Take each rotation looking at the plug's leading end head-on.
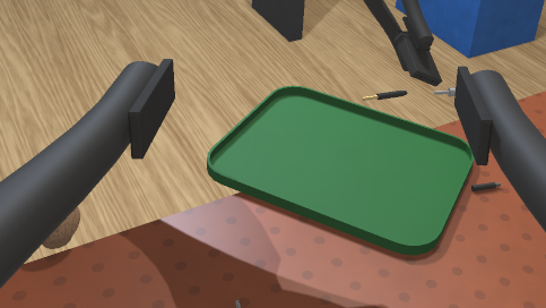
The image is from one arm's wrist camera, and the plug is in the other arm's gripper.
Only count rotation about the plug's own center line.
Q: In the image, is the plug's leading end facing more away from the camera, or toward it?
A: Toward
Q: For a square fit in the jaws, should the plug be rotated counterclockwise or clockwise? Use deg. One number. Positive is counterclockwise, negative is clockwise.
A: 20
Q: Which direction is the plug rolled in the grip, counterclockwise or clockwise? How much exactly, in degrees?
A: 20° clockwise
